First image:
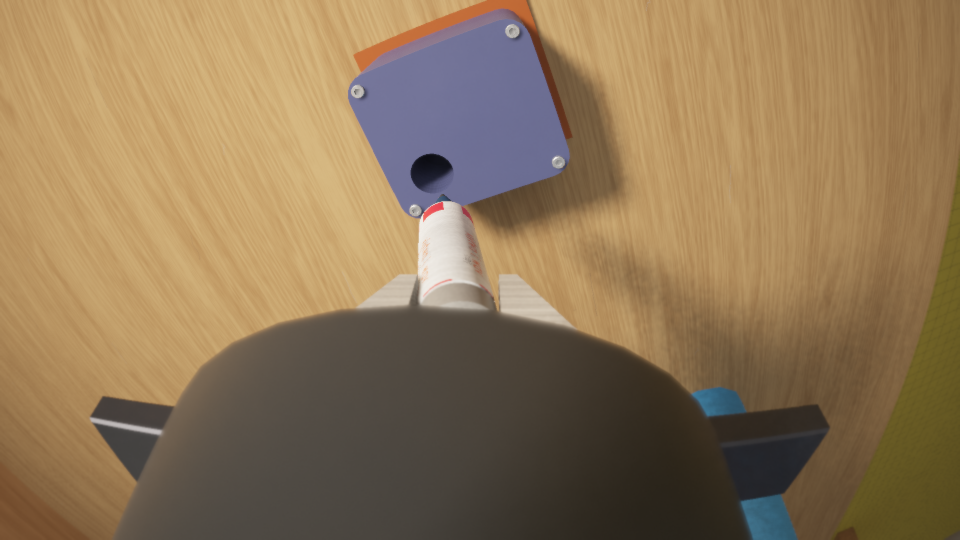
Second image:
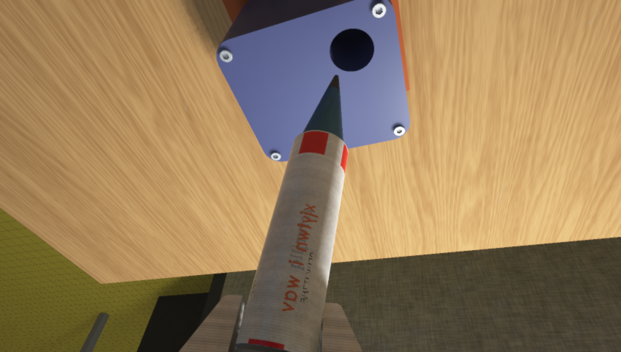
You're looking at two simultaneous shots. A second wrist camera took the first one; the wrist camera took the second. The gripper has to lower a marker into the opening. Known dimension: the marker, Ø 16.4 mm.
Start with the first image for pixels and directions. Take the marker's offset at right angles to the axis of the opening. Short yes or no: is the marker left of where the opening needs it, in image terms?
No
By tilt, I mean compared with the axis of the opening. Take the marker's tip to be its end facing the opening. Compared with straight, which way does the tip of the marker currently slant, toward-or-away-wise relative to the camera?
Away from the camera
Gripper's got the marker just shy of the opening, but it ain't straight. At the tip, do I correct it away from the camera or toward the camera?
Toward
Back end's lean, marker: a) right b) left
a
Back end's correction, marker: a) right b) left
b
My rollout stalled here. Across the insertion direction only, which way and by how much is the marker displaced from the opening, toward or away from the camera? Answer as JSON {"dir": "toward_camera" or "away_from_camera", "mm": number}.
{"dir": "toward_camera", "mm": 1.6}
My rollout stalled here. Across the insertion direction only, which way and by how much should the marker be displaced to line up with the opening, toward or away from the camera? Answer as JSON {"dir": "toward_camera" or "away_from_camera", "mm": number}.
{"dir": "away_from_camera", "mm": 1.6}
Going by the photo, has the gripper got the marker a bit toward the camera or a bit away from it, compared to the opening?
A bit toward the camera, 1.6 mm.
